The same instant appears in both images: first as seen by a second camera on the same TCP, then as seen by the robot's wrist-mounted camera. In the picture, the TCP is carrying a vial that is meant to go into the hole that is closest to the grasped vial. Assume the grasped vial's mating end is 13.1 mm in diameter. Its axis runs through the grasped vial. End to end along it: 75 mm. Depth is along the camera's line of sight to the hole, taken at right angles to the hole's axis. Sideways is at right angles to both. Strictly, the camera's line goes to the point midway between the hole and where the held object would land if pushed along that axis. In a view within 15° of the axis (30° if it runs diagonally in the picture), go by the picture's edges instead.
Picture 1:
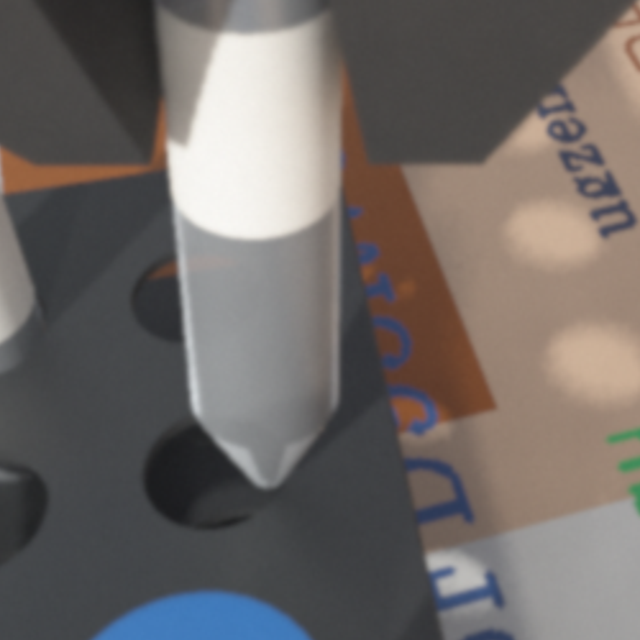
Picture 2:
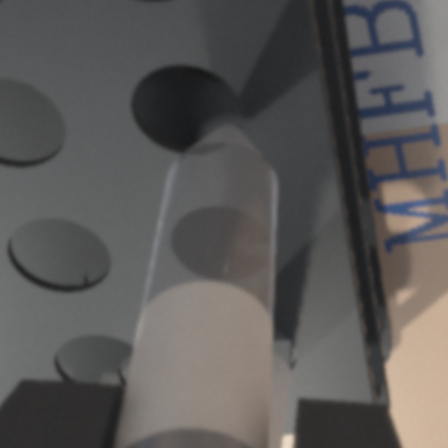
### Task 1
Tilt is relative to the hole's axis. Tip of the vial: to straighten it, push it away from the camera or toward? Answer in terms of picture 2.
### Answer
Toward
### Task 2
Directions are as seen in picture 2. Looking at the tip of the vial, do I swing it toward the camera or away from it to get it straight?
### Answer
Toward
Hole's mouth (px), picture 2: (187, 111)
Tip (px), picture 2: (228, 135)
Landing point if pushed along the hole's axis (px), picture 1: (270, 483)
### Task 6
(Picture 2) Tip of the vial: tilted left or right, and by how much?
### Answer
Left by 4°
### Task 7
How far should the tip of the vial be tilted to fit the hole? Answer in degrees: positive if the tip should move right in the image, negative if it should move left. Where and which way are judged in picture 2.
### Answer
+4°
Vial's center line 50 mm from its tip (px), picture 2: (194, 430)
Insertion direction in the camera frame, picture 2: [-0.05, -0.58, 0.82]
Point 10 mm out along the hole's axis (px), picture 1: (201, 405)
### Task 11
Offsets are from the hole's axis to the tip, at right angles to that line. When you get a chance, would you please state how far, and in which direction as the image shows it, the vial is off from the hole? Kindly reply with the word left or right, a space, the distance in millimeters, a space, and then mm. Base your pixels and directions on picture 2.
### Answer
right 5.9 mm
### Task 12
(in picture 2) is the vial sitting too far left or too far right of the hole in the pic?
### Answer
too far right
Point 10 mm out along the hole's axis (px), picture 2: (173, 156)
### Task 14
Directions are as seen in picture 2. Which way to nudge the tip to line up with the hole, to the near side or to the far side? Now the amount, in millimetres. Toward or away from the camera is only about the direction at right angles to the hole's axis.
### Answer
Near side, 0.9 mm
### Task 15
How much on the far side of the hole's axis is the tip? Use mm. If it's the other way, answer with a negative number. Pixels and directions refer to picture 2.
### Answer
0.9
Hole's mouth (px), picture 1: (215, 466)
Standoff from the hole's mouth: 1.7 mm
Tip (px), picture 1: (268, 473)
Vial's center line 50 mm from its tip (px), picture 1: (251, 48)
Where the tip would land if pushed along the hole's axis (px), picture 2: (230, 127)
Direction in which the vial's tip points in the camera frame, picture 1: [-0.07, 0.75, 0.66]
